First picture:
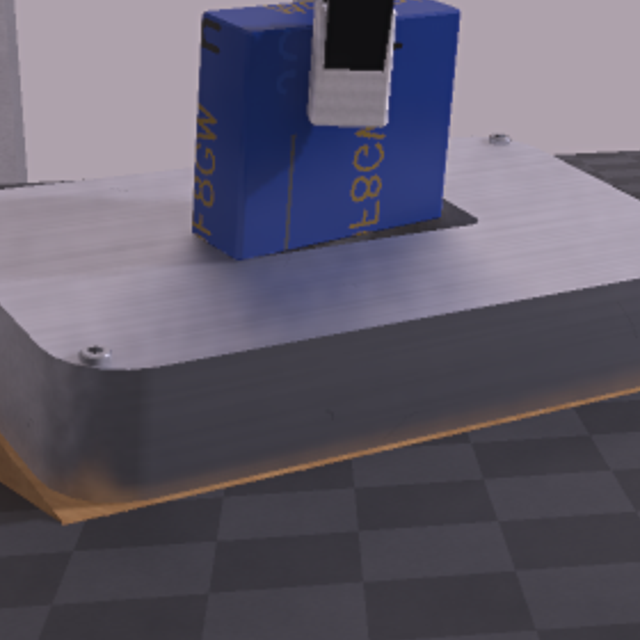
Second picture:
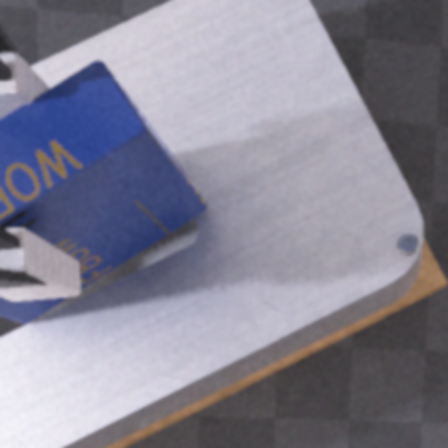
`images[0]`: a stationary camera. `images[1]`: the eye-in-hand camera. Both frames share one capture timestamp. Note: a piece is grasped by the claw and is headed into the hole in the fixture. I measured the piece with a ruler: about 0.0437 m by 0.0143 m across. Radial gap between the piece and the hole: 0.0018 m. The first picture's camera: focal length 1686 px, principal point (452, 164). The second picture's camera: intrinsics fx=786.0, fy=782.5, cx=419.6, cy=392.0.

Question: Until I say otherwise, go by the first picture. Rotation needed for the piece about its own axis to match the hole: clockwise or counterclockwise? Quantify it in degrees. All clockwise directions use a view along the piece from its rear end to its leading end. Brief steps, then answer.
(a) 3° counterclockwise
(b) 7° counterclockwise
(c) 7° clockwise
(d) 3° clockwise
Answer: Across its leading end, its midline runs from (214, 247) to (415, 206)
Matched to the hole, that would run from (206, 242) to (424, 211)
So it's rolled about 7° counterclockwise
So: c
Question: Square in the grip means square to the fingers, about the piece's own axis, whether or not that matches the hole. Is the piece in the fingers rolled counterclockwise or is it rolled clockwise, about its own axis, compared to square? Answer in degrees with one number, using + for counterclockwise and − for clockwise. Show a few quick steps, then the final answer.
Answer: Across its leading end, its midline runs from (214, 247) to (415, 206)
Square in the fingers, that would run from (194, 224) to (441, 227)
So it's rolled about 29° counterclockwise
So: 29
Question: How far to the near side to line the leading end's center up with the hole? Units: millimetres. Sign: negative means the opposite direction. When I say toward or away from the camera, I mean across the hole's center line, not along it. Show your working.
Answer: The first picture: leading end at (320, 225), hole at (344, 222)
The second picture: leading end at (99, 238), hole at (77, 251)
Let g be the gap along the axis, d the offset away from the first picture's camera, and s the offset to the right in the first picture
s ≈ -4.1 mm
In the first picture it looks -0.9 mm out along the axis: 0.94 g + 0.35 d = -0.9
In the second picture it looks -4.6 mm across the axis (down is positive): 0.88 d + 0.47 s = -4.6
Solving: g = 0.2 mm, d = -3.0 mm
So: -3.0
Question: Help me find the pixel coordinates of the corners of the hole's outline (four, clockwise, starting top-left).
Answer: (197, 221), (429, 190), (485, 223), (246, 258)
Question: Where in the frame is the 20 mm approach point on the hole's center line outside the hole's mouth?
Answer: (352, 112)
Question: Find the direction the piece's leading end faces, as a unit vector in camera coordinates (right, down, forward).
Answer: [-0.09, 0.94, 0.32]
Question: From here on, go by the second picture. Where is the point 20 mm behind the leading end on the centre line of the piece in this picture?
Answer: (54, 206)
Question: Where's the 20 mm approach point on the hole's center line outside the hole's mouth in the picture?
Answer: (29, 221)
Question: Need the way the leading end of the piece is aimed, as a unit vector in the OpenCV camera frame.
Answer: [-0.02, 0.09, 1.00]
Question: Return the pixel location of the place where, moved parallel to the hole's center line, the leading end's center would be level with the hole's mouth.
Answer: (99, 238)
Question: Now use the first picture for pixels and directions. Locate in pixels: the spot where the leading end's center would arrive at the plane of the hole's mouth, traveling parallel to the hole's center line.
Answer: (320, 226)
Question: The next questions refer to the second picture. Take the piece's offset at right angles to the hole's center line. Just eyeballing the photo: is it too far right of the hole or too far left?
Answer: It's too far right.
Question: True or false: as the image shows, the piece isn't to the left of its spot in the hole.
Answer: True
